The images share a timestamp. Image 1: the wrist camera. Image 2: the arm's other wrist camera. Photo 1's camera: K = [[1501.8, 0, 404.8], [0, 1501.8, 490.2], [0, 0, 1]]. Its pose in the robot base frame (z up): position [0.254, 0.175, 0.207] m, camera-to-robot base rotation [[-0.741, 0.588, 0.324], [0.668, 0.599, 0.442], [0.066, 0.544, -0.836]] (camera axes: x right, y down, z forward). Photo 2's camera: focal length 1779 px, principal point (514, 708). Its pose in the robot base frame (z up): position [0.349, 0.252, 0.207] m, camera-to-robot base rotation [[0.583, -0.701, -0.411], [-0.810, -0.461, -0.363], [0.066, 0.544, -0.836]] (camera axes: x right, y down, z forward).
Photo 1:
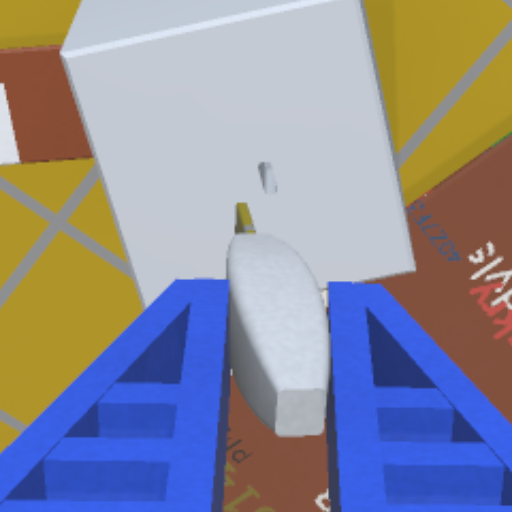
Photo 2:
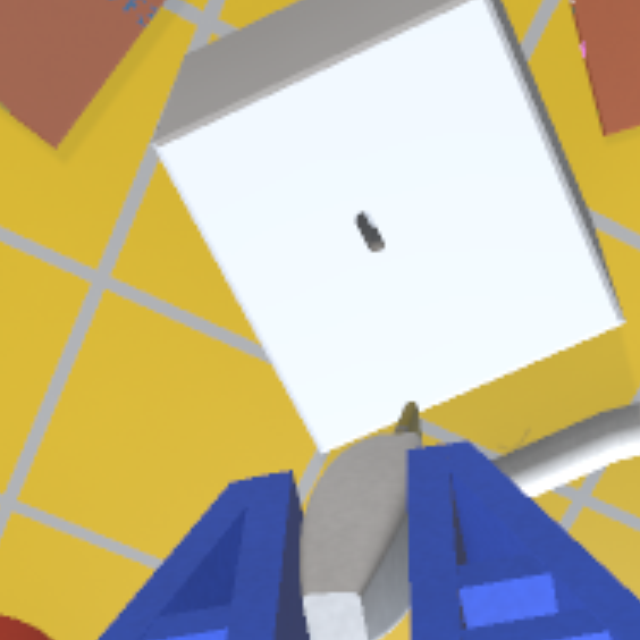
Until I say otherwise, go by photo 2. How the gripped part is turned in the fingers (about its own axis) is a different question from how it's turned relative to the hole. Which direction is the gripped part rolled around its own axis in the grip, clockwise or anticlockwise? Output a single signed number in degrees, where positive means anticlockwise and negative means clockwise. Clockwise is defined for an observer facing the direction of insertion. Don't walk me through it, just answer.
-3
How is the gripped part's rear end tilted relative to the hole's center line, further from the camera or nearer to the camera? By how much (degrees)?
1 degree nearer
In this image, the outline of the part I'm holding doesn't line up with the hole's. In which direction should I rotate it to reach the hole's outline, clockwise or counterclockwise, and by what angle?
Counterclockwise, 17°.
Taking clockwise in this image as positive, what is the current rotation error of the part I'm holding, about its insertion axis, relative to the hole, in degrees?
+17°
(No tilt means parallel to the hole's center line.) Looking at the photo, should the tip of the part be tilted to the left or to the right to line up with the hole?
To the left.
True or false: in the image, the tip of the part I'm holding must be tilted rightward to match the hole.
False
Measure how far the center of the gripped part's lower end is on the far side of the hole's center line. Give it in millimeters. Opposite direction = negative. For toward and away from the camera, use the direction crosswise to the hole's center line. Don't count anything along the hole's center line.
6.8
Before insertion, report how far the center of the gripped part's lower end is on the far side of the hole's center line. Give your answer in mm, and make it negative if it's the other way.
6.8
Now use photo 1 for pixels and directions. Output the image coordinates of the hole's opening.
(267, 178)
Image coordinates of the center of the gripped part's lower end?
(240, 218)
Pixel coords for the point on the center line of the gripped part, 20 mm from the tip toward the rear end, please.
(271, 316)
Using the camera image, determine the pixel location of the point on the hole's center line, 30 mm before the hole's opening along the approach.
(264, 286)
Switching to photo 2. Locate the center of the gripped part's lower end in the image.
(413, 421)
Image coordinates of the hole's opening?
(369, 232)
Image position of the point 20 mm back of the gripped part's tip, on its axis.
(374, 522)
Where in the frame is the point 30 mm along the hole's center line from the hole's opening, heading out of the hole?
(369, 347)
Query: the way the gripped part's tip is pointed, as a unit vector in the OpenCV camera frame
[0.10, -0.52, 0.85]
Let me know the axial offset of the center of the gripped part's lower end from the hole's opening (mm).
29.9
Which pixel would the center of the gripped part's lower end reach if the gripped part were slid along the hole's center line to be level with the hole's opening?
(408, 299)
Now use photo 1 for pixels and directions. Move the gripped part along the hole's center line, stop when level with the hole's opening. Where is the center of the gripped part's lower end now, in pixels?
(247, 117)
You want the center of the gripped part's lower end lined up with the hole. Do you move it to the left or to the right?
Right
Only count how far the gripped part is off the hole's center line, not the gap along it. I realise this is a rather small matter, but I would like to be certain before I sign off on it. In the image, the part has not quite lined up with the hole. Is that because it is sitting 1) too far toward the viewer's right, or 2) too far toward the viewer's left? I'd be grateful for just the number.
2
